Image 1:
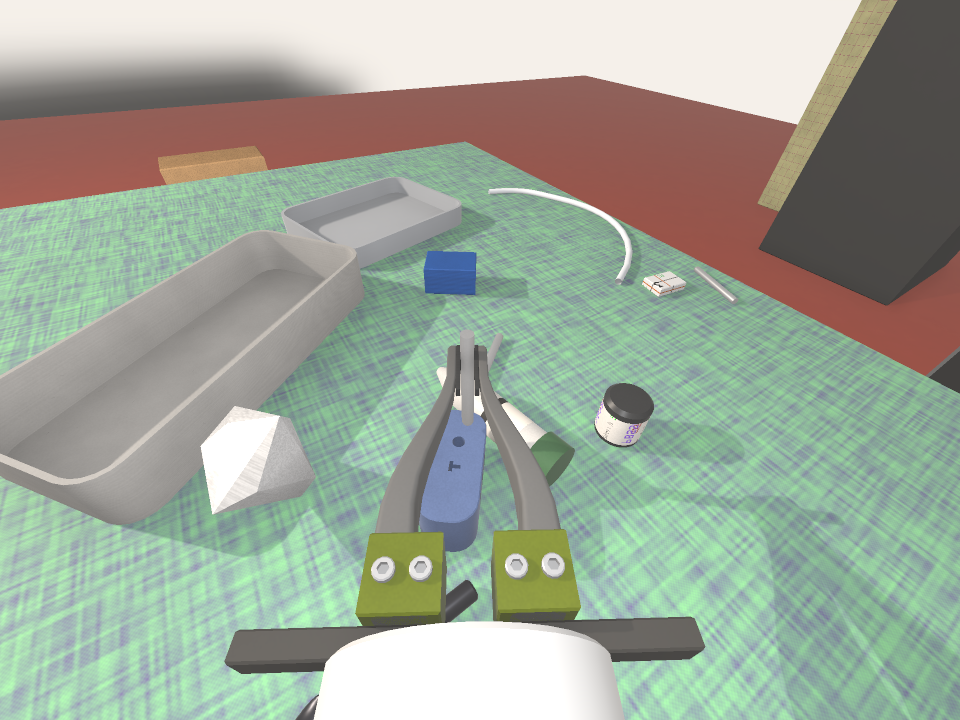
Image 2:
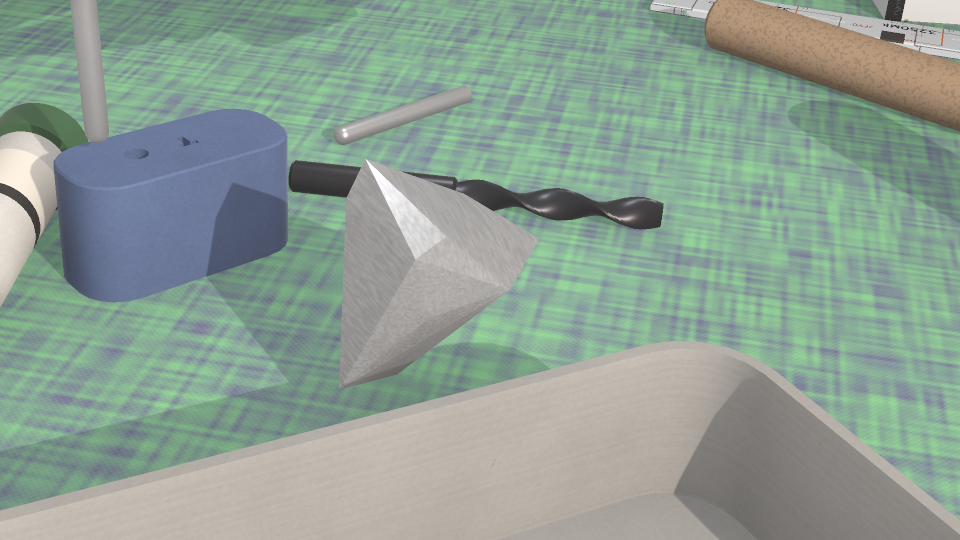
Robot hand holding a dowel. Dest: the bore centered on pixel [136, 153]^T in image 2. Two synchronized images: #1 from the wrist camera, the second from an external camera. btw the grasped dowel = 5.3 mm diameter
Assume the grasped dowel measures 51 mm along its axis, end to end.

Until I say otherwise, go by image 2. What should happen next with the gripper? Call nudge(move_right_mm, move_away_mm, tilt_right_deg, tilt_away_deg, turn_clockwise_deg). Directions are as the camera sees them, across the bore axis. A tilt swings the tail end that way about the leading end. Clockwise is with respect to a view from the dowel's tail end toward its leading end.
nudge(8.2, 0.7, 1, 2, 0)
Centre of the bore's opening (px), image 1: (458, 441)
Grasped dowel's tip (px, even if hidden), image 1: (467, 423)
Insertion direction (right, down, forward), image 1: [-0.03, 0.73, 0.69]
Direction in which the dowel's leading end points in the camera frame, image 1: [-0.02, 0.75, 0.66]
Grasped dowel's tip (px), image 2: (97, 141)
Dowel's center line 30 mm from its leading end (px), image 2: (84, 14)
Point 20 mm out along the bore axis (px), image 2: (130, 71)
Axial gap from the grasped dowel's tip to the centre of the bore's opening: 3.8 mm
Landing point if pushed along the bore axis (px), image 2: (99, 156)
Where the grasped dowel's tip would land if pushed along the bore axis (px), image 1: (467, 428)
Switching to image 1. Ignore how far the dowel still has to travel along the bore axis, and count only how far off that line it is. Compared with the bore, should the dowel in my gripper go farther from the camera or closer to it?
It should go closer to the camera.
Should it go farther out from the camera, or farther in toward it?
Farther in toward the camera, 7.1 mm.
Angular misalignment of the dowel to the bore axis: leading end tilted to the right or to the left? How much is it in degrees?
Right, 1°
